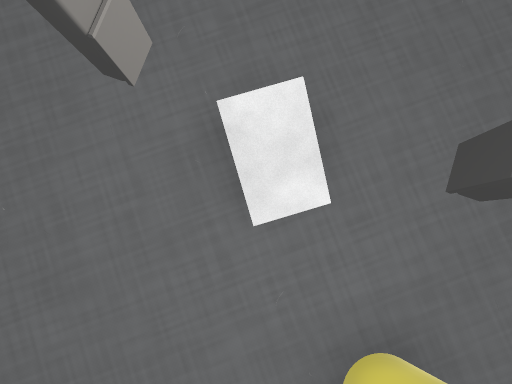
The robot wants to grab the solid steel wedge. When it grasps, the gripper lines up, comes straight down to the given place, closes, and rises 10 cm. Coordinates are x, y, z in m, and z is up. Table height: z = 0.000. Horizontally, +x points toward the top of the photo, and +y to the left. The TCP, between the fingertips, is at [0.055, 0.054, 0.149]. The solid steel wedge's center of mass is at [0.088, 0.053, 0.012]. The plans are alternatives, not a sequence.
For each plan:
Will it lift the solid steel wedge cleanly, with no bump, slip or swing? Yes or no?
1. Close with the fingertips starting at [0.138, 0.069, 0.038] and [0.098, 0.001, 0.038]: No
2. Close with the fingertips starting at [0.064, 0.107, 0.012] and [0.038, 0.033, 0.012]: No
